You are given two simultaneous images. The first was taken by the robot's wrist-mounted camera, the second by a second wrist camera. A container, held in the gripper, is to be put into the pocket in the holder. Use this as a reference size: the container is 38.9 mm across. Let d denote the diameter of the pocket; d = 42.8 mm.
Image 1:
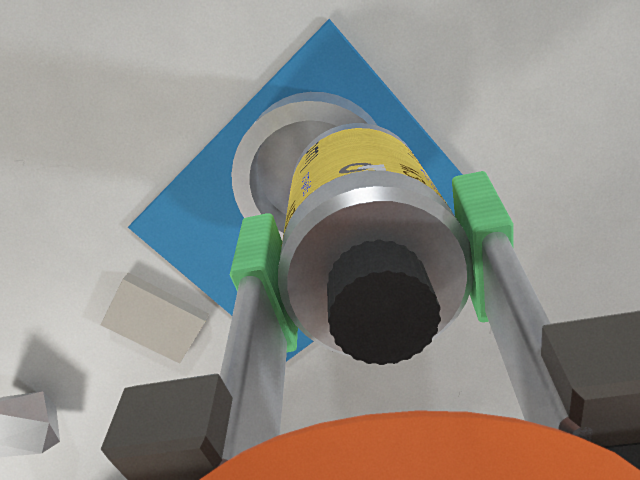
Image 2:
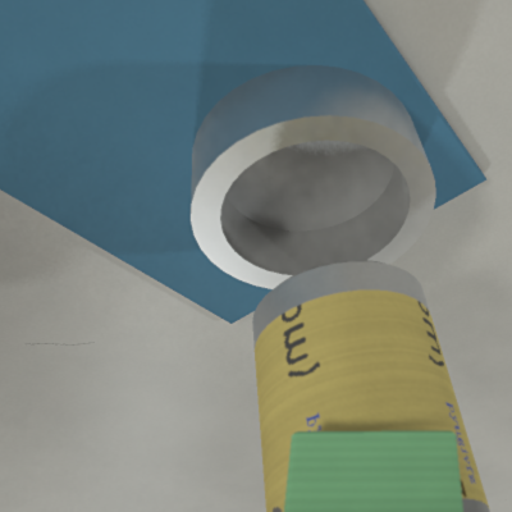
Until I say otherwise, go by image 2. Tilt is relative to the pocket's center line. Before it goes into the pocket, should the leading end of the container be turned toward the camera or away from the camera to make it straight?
away

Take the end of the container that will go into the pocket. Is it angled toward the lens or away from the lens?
Toward the lens

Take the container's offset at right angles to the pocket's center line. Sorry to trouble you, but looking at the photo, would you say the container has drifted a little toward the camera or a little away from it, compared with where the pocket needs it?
away

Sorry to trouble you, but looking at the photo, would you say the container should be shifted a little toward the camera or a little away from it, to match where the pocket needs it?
toward
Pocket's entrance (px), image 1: x=311, y=183
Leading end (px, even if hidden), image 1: x=355, y=185
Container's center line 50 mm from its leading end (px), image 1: x=371, y=261
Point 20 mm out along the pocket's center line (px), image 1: x=307, y=205
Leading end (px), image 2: x=339, y=306
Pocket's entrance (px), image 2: x=318, y=215
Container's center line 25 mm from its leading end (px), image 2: x=358, y=412
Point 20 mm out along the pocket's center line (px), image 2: x=331, y=285
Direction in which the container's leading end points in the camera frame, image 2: [-0.20, -0.74, 0.65]
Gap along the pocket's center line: 15 mm
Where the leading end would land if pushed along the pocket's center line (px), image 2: x=329, y=257
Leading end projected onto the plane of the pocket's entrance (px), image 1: x=355, y=170
